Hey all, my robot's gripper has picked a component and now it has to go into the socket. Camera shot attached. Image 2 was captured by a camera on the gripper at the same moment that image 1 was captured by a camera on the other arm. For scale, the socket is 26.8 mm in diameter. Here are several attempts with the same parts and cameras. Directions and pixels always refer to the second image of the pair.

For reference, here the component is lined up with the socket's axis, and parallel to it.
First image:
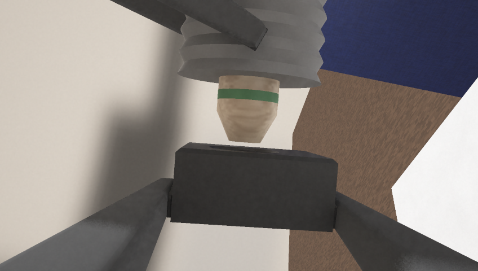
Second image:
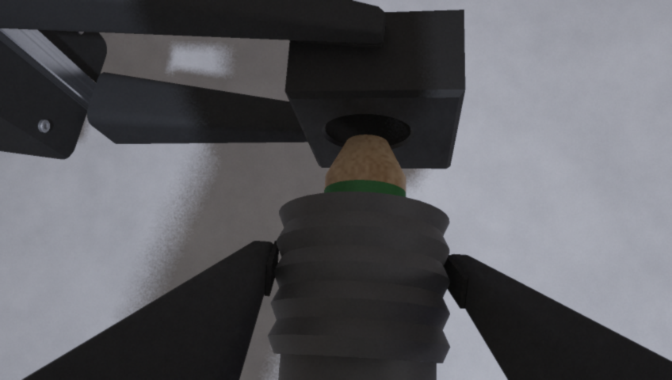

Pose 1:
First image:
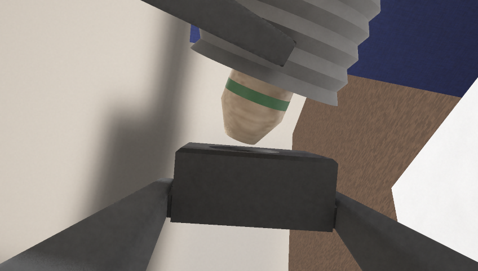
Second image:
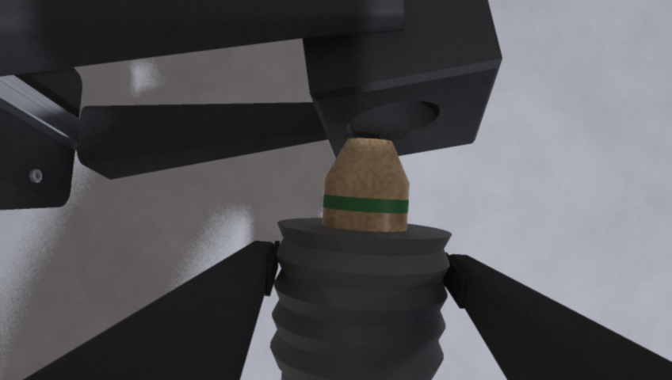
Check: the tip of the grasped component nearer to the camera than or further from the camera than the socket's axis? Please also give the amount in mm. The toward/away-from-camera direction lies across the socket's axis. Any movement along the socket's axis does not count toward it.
nearer, 2.5 mm

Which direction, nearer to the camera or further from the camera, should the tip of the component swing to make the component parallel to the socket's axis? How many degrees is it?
further, 16 degrees

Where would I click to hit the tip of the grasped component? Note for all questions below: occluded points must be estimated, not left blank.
[369, 140]

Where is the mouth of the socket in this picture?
[395, 122]

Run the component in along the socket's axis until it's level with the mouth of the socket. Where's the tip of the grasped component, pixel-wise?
[367, 124]

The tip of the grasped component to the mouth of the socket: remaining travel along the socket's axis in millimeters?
4.9 mm
